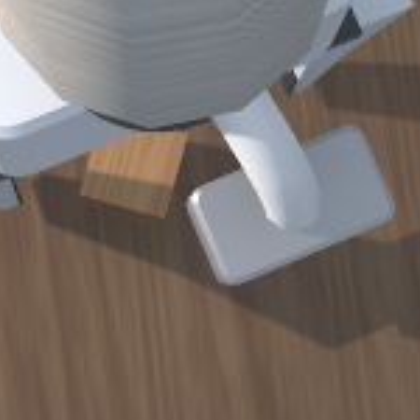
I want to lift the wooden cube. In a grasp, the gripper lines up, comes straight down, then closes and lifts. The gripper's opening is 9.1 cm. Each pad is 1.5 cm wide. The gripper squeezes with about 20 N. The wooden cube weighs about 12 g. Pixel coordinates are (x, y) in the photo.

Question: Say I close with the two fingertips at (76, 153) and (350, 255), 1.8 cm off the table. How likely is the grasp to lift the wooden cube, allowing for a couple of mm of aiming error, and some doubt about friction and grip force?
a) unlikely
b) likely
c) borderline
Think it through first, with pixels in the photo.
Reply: Way in: clear.
The fingers overlap it by 1.0 cm from their tips.
Width at the pads: 2.7 cm
Once gripped, the pads press on it head-on.
Weight: about 12 g
Center of mass: (133, 171), 0.2 cm horizontally from the middle of where it's gripped
The pads can hold that.
Answer: b
